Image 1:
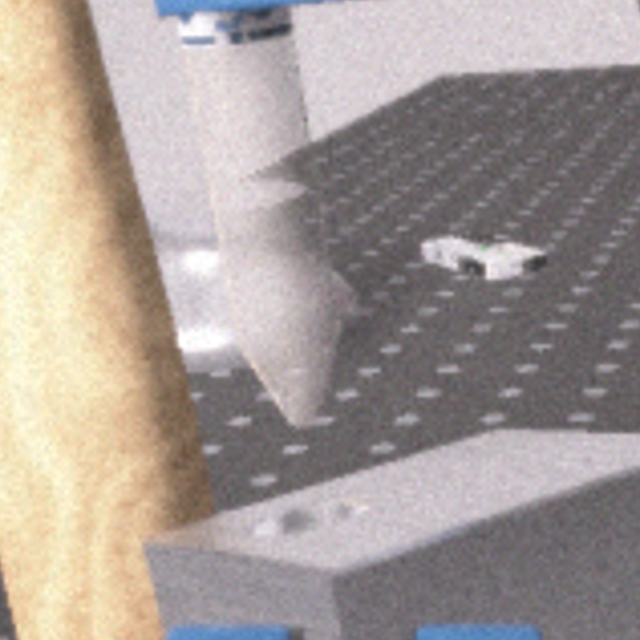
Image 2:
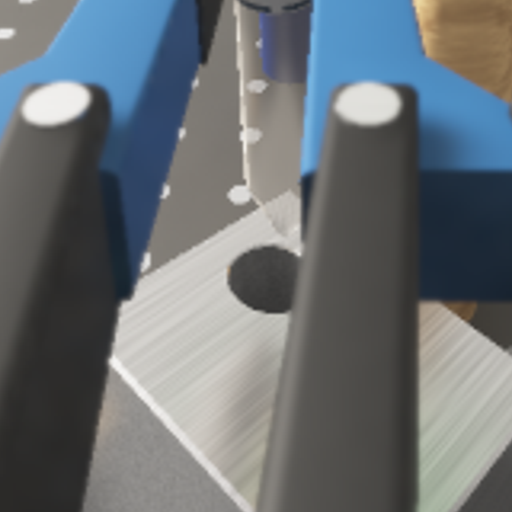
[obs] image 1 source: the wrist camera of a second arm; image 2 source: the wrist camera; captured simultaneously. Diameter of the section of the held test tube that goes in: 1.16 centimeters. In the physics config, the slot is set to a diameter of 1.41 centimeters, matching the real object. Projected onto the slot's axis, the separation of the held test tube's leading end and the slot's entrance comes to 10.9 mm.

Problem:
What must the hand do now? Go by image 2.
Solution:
Swing the held test tube's rear end 9° right and 7° away from the camera, pivoting on its tip. Shift the held test tube 0.9 mm left and 1.9 mm away from the camera. Then guide it straight in.
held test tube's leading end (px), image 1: [304, 422]
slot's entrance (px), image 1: [306, 517]
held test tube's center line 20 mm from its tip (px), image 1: [275, 253]
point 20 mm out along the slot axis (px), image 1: [269, 349]
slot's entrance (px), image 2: [272, 276]
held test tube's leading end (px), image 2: [286, 229]
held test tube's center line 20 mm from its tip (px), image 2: [282, 125]
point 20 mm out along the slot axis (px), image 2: [290, 170]
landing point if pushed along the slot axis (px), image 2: [276, 286]
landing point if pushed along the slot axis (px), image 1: [324, 513]

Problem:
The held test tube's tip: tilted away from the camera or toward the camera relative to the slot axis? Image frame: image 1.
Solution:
away

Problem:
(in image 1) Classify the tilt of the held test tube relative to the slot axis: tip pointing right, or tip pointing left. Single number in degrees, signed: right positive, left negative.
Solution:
-2

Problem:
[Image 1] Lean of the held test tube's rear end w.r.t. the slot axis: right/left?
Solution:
right
